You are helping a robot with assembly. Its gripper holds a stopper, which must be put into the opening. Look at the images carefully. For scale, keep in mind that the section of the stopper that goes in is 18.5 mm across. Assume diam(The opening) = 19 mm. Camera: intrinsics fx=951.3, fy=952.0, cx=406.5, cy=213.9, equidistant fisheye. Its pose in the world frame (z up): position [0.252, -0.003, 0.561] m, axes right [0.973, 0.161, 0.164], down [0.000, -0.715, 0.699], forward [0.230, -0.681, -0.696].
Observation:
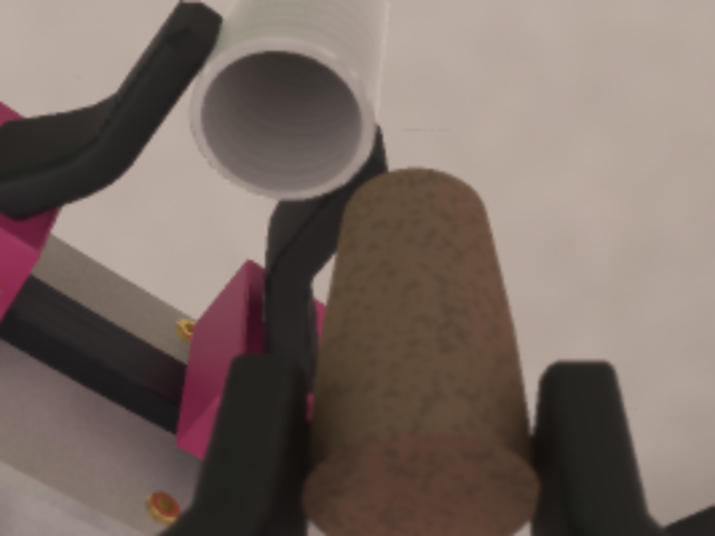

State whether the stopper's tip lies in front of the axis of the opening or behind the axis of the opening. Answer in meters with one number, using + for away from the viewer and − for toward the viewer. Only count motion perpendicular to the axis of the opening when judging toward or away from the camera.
0.0029
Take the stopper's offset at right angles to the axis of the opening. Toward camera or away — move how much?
2.9 mm toward the camera.
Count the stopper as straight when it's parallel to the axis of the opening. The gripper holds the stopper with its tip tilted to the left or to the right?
The tip is tilted to the left.
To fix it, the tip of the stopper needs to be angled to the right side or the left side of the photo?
It needs to be angled to the right side.
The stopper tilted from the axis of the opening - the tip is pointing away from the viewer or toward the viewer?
toward
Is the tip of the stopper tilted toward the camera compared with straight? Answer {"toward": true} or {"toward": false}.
{"toward": true}
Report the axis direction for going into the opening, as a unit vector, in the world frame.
[0.21, -0.13, -0.97]
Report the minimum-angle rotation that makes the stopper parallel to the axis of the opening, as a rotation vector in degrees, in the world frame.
[-4, -3, 0]
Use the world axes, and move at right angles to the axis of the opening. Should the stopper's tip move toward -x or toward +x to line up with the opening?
-x
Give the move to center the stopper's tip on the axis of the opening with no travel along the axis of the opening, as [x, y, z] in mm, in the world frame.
[-16.0, 2.7, -3.9]
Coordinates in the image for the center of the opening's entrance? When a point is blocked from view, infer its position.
[280, 124]
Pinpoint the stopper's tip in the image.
[415, 226]
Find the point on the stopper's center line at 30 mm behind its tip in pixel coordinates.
[420, 455]
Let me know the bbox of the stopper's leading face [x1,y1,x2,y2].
[342, 168, 487, 278]
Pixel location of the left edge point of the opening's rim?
[201, 113]
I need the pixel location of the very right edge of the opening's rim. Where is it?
[361, 135]
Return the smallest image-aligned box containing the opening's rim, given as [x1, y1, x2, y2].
[200, 51, 362, 191]
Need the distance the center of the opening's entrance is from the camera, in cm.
11.0 cm
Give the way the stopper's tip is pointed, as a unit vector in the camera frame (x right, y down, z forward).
[-0.01, -0.64, 0.77]
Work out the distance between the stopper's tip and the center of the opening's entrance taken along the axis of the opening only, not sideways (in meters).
0.0120 m
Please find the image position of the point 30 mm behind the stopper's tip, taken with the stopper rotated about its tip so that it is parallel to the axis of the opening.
[408, 440]
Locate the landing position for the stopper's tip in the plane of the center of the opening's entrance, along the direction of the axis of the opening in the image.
[417, 165]
